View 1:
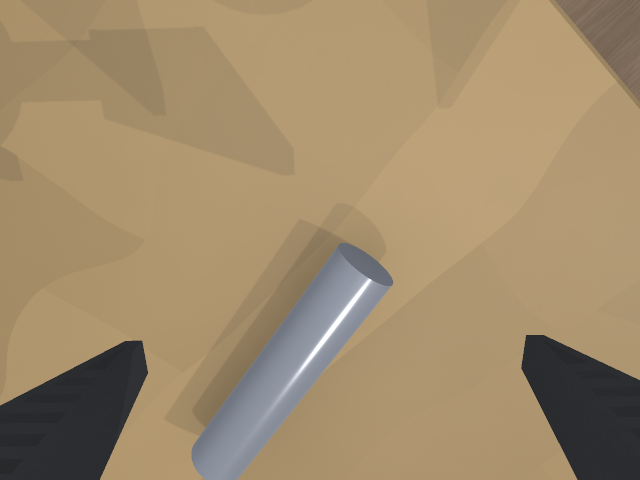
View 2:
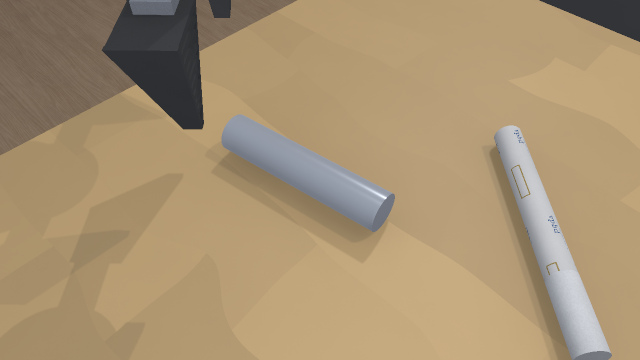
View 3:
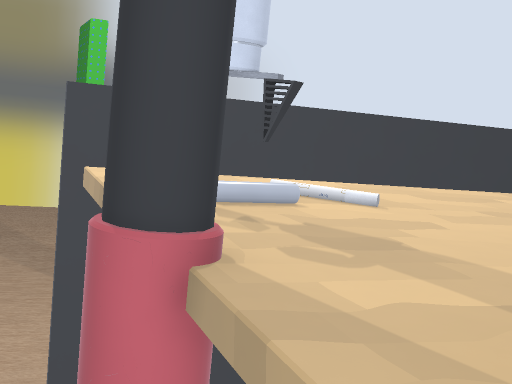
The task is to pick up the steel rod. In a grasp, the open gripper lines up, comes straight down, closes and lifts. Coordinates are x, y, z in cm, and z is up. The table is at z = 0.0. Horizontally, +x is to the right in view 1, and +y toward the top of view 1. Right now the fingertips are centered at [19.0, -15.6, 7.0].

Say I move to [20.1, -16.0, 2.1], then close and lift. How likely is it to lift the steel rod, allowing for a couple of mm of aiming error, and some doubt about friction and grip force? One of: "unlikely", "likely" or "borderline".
unlikely

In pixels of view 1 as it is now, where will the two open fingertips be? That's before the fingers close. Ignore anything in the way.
[231, 281] and [497, 277]
